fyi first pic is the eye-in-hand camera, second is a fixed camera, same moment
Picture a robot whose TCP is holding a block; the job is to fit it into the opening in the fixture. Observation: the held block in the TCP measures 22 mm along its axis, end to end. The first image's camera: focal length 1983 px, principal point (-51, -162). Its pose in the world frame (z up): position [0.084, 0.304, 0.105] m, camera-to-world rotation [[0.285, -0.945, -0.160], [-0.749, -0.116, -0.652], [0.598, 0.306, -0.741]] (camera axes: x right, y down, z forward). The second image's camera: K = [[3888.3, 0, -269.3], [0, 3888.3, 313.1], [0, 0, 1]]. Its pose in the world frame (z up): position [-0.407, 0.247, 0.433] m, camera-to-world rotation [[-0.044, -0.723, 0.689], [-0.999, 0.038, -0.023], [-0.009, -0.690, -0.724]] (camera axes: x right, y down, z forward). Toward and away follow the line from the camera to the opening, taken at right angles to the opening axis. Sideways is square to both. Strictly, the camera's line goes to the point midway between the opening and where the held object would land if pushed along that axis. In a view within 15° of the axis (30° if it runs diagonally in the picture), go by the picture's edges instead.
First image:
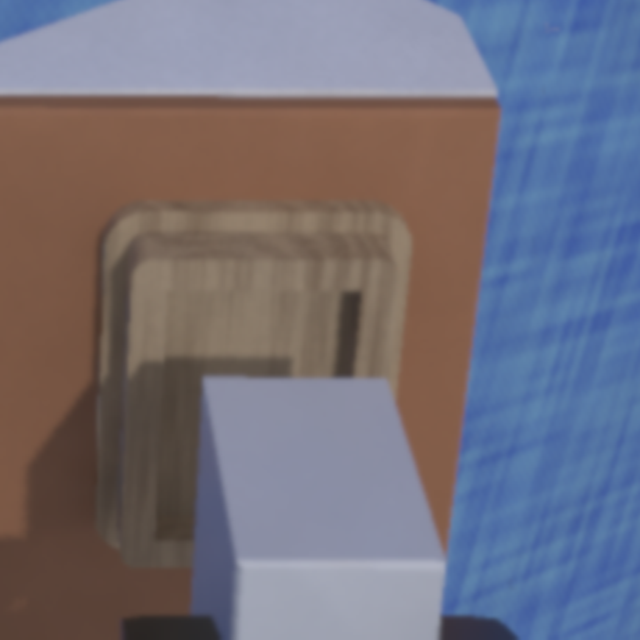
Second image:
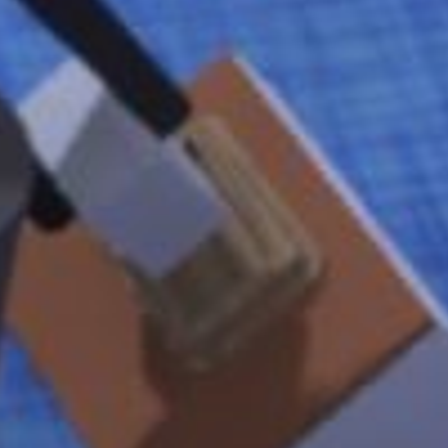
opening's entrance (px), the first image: (255, 420)
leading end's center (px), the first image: (285, 503)
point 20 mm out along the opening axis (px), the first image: (290, 582)
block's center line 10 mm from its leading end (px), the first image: (303, 587)
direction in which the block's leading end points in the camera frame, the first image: [0.01, -0.35, 0.94]
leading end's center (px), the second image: (156, 195)
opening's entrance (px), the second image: (189, 230)
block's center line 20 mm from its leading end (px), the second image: (89, 139)
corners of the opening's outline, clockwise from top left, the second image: (107, 209), (188, 138), (274, 253), (190, 325)
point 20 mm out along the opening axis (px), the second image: (127, 178)
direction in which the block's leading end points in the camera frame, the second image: [0.58, 0.39, 0.72]
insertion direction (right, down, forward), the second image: [0.56, 0.38, 0.74]
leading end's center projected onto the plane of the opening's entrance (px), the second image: (192, 225)
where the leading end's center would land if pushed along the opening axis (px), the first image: (265, 415)
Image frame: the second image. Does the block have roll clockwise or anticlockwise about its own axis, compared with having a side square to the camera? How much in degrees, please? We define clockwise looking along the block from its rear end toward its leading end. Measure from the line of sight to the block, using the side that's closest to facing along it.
clockwise, 11°
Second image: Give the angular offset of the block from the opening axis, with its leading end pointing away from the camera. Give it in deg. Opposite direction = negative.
-2
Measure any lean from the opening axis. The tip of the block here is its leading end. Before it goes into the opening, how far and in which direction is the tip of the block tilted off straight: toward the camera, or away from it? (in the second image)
2° toward the camera
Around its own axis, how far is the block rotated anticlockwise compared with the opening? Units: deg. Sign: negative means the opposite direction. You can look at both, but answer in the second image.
0
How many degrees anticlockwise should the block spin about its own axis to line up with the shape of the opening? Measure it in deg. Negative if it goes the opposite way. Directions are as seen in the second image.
0
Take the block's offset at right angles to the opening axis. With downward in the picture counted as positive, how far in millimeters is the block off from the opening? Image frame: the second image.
-1.0 mm
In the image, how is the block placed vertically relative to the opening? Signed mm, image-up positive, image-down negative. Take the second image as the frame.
+1.0 mm
